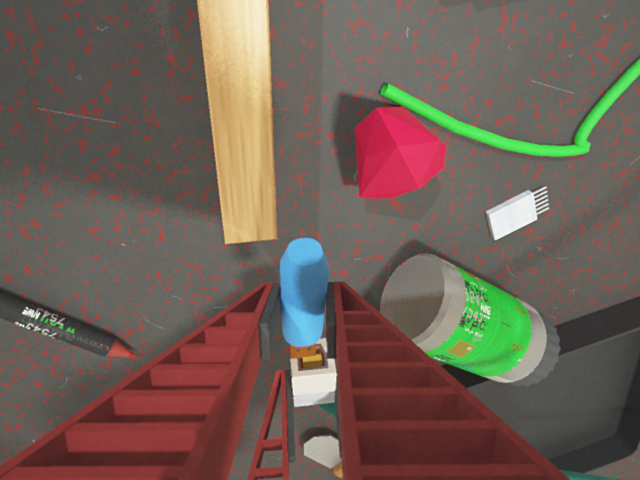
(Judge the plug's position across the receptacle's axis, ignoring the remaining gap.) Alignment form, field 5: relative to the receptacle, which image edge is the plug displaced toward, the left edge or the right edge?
Left edge

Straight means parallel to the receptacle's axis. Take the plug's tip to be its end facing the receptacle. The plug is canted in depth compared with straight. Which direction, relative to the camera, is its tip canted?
Away from the camera

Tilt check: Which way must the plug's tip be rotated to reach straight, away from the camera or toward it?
The tip must be rotated 4° toward the camera.

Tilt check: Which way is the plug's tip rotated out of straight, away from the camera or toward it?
The tip is rotated 4° away from the camera.

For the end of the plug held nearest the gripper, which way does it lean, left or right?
right

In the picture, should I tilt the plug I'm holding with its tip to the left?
No

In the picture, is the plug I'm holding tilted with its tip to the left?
Yes
